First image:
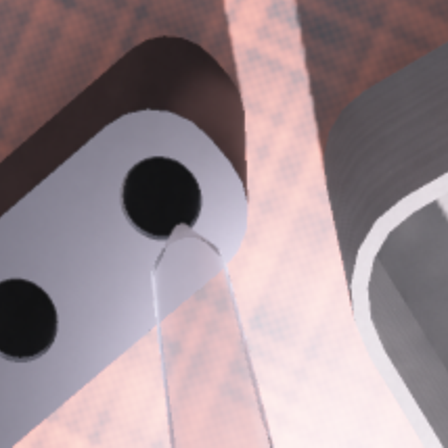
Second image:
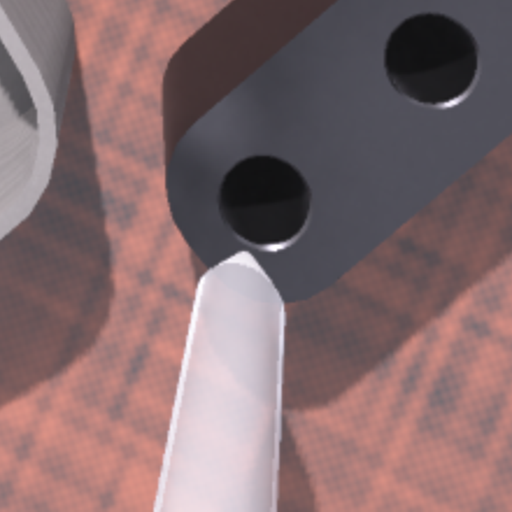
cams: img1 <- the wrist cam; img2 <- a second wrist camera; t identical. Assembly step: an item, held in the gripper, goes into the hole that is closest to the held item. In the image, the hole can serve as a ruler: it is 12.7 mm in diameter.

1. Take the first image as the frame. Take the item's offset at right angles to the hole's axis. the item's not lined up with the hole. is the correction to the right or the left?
to the left
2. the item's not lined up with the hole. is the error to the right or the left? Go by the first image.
to the right
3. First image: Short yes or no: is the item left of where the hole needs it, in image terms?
No
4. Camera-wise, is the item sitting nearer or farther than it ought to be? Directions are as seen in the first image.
nearer
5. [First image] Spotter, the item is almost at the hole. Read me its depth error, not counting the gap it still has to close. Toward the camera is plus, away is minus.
+2 mm
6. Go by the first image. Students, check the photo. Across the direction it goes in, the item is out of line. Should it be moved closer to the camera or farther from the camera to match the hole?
Farther
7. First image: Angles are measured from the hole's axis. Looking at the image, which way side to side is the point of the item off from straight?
Left
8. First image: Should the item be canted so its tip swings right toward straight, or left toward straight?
Right
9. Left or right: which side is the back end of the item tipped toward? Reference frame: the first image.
Right
